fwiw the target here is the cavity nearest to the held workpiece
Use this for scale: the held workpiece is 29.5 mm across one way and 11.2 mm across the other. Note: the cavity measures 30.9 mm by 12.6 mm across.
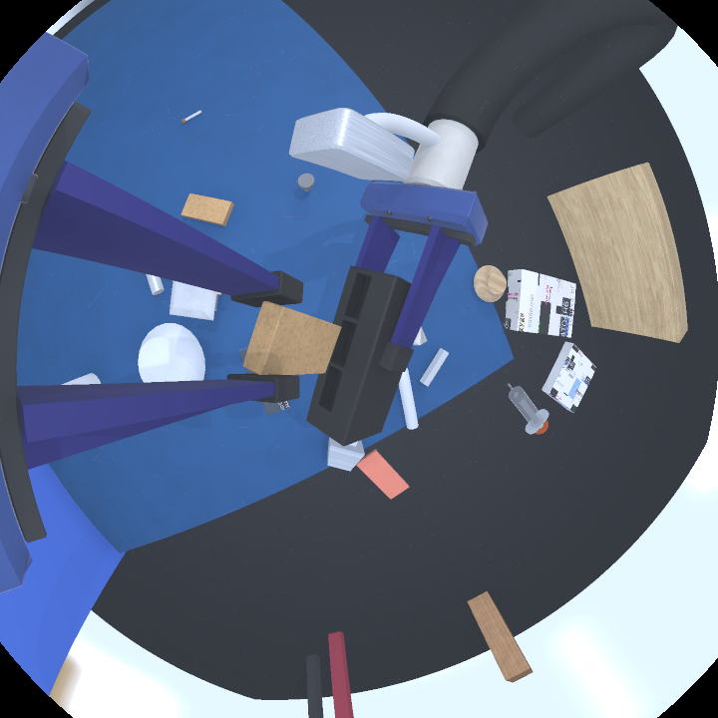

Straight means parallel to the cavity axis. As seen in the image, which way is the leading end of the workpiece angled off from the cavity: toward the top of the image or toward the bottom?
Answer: bottom
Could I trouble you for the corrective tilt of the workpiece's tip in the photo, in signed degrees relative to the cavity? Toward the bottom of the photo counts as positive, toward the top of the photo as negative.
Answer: -2°
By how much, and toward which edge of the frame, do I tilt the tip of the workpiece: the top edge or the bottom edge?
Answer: 2° toward the top edge
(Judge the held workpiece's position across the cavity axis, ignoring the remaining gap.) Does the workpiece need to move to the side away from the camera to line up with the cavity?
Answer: Yes
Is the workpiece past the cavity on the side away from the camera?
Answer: No
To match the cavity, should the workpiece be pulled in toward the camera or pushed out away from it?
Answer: Pushed out
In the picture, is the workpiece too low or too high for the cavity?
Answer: It's too low in the picture.
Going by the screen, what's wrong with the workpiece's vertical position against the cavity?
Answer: It's low
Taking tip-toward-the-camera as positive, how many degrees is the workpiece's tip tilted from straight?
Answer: -18 degrees
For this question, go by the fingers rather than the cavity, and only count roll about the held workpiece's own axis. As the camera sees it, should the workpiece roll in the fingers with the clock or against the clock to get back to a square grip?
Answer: against the clock
